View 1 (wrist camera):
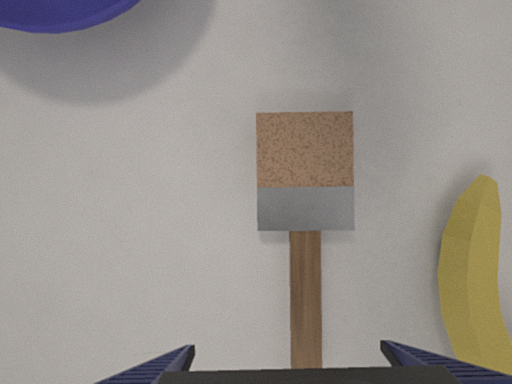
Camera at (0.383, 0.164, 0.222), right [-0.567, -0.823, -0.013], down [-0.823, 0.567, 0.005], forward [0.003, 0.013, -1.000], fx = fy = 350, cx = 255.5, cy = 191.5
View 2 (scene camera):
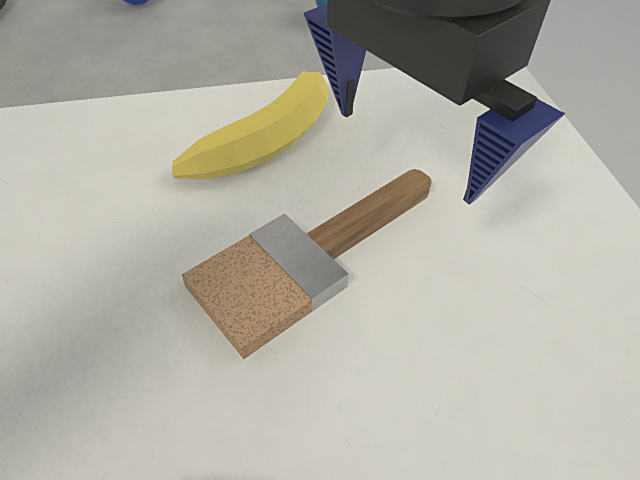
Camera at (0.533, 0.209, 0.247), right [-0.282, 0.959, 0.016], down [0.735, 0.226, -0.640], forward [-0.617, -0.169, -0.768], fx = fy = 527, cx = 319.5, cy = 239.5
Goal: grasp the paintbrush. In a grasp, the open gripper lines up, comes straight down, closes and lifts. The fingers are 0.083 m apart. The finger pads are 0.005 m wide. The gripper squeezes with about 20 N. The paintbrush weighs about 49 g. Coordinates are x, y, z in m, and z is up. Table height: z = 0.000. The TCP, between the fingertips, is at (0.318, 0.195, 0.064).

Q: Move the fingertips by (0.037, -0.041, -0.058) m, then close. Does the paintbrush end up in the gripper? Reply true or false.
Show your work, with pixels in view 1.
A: Open fingertips: (233, 219) and (369, 215)
Their height above the table: 0.007 m
Way in: clear.
The fingers overlap it by 0.006 m from their tips.
Width at the pads: 0.057 m
Once gripped, the pads press on it head-on.
Weight: about 49 g
Center of mass: (304, 217), 0.001 m horizontally from the middle of where it's gripped
The pads can hold that.
Answer: true

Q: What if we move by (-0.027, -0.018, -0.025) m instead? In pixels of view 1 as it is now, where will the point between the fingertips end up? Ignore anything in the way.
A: (342, 348)

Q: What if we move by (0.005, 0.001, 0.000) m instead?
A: (279, 339)

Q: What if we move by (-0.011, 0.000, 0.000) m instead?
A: (300, 367)

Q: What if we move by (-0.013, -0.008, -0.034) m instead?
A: (308, 330)

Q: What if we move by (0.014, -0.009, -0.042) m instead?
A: (280, 285)

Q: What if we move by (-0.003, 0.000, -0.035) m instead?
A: (285, 322)

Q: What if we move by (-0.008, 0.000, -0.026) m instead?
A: (292, 337)
